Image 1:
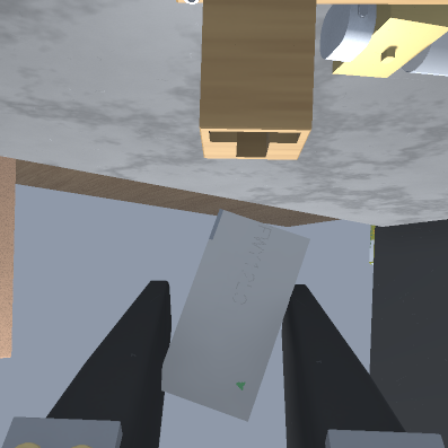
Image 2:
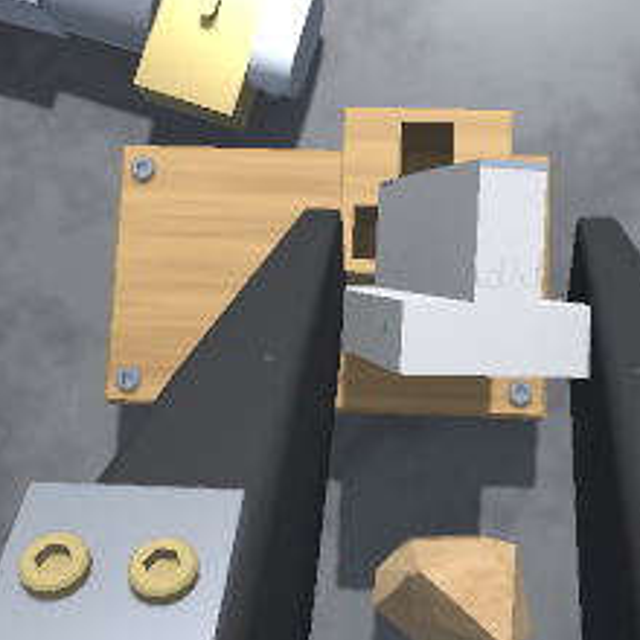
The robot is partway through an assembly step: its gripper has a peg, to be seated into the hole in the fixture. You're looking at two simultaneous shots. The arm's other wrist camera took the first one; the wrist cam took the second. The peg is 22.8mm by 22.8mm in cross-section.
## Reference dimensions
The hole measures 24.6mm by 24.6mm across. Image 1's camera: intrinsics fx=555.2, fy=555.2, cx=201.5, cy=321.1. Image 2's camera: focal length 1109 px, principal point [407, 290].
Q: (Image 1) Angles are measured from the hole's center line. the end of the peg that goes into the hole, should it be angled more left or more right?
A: left
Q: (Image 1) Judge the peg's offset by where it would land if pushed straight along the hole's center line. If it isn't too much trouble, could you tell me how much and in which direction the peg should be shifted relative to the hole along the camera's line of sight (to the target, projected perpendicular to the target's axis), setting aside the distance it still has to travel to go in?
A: 17 mm away from the camera
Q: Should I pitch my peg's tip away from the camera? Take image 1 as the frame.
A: No.
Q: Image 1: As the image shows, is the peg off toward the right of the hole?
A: Yes
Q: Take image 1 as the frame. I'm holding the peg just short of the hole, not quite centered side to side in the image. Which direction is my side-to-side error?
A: Rightward.
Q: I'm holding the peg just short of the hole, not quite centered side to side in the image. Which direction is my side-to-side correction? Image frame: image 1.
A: Leftward.
